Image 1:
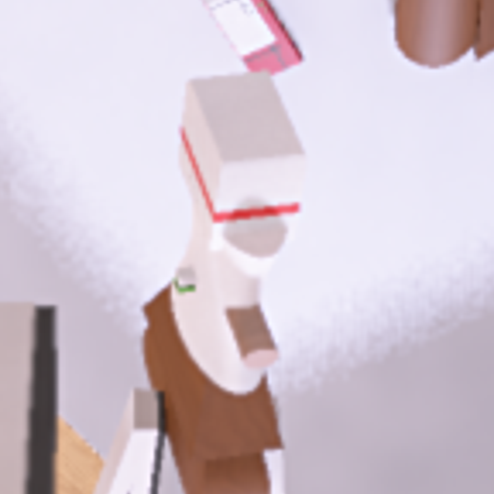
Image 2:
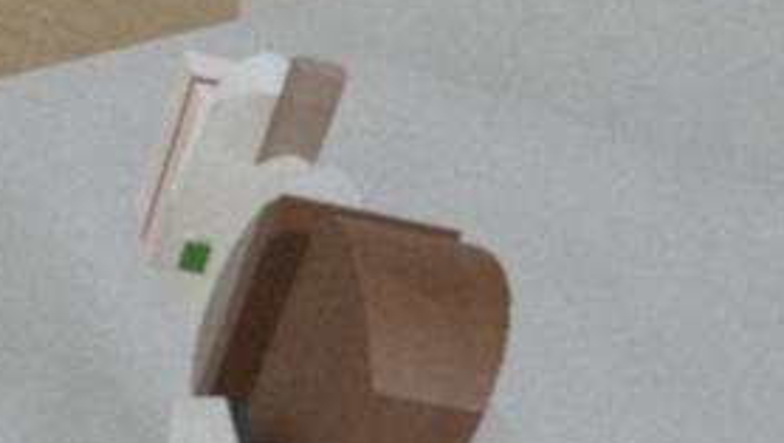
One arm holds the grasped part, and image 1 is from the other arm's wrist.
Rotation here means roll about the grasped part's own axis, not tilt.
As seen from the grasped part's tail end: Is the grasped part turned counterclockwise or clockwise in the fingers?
clockwise
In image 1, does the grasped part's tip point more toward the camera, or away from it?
toward
